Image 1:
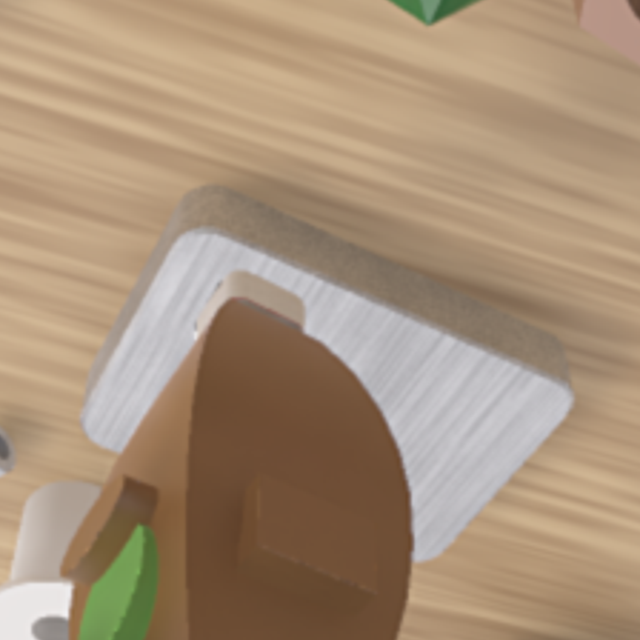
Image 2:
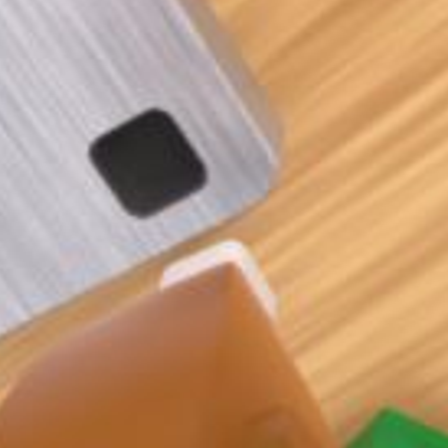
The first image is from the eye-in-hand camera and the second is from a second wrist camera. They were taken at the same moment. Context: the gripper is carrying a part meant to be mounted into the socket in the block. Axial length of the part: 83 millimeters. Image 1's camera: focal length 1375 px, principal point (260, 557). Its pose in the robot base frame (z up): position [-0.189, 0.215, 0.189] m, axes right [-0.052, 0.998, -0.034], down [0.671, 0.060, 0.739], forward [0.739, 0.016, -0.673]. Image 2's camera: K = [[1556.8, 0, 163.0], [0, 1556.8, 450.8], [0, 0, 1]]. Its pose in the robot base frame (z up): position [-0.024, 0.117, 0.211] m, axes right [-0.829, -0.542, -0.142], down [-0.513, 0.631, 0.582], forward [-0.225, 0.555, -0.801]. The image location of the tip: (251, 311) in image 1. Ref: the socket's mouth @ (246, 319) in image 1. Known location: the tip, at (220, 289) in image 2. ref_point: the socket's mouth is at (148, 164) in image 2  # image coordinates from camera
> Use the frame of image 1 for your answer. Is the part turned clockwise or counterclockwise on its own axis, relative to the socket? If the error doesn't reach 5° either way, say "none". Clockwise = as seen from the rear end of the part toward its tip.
none
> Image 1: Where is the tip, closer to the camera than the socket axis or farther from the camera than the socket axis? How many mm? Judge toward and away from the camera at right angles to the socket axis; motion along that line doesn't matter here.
15.3 mm closer
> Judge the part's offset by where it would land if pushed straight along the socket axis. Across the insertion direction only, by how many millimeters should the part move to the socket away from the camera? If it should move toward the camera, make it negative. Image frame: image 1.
+15.3 mm
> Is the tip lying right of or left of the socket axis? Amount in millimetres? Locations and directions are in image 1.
0.6 mm right
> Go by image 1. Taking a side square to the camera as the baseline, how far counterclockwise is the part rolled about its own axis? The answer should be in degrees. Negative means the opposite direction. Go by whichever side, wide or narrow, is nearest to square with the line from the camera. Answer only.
-27
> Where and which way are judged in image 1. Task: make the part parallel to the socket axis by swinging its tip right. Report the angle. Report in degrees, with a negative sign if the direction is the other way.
0
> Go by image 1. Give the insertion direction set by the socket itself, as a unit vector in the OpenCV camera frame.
[0.03, -0.74, 0.67]
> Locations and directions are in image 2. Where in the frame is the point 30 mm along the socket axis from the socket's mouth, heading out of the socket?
(112, 268)
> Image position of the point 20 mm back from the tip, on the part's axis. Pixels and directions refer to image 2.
(201, 369)
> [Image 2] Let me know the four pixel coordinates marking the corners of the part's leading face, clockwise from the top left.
(160, 270), (238, 235), (280, 307), (203, 339)
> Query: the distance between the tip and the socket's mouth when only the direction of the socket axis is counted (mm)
17.7
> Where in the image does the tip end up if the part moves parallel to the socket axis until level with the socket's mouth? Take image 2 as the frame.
(234, 227)
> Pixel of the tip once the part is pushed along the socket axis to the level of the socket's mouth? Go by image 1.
(255, 240)
